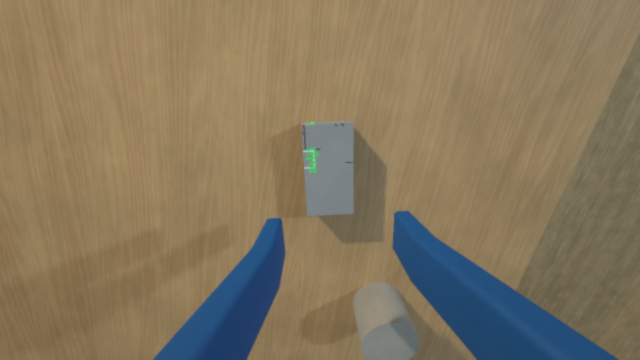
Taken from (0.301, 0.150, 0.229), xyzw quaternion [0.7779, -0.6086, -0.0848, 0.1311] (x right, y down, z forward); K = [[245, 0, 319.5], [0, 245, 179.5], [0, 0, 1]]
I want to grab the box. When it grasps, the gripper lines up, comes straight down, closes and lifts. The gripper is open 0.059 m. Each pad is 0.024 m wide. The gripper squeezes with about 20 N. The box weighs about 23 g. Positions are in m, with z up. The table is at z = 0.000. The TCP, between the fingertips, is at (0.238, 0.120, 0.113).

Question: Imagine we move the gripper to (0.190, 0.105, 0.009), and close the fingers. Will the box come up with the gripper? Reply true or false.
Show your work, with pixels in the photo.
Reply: Open fingertips: (300, 226) and (359, 223)
Their height above the table: 0.009 m
Way in: clear.
Between the pads: nothing. They close 0.008 m to the side of it.
Answer: false
